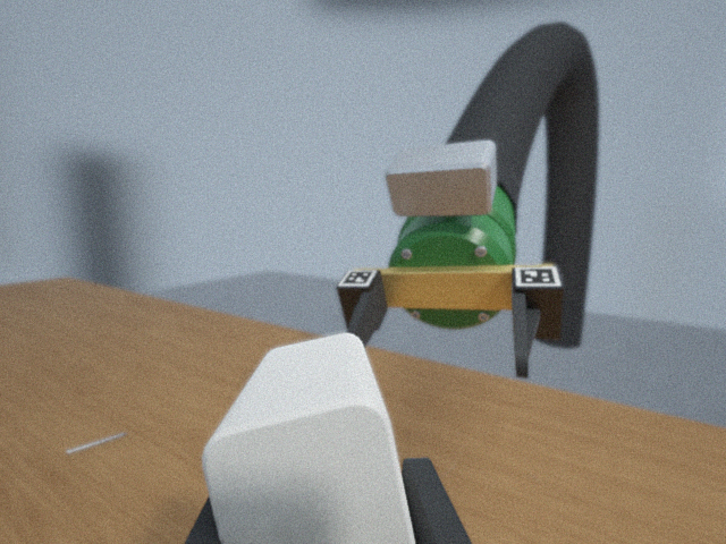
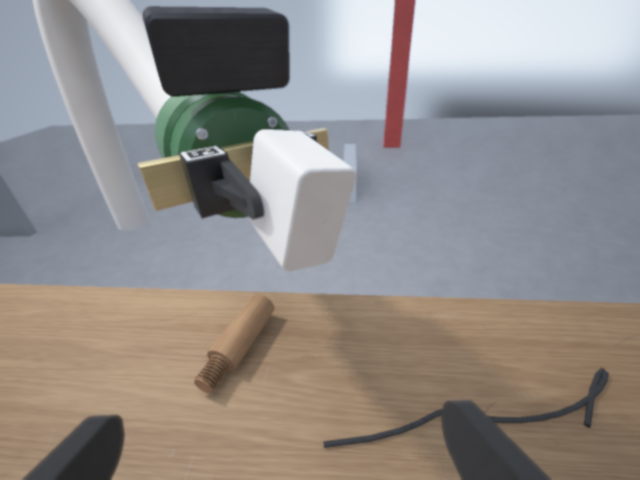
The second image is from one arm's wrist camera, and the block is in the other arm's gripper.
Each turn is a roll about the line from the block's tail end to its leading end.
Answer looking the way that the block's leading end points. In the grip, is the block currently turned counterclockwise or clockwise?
Counterclockwise

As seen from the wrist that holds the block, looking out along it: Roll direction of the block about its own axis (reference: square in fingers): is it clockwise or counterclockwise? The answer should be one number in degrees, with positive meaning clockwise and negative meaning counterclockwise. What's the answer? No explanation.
-12

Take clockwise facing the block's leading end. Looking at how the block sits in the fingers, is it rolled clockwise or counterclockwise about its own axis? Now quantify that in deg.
12 degrees clockwise
